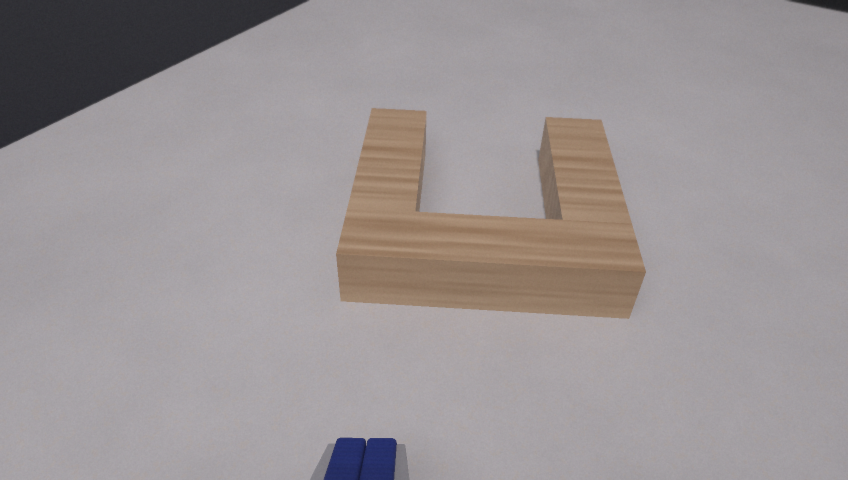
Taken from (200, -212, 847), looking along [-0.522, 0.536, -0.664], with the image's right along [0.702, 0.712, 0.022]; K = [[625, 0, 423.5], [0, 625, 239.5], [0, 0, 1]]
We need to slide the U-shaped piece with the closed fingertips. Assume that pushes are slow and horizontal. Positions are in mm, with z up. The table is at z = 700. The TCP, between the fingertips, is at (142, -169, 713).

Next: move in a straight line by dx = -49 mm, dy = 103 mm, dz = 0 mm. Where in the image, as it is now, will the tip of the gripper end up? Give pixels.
(495, 189)

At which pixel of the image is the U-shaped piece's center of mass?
(485, 212)

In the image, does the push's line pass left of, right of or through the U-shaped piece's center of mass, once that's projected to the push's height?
Through it

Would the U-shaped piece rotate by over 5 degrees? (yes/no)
no
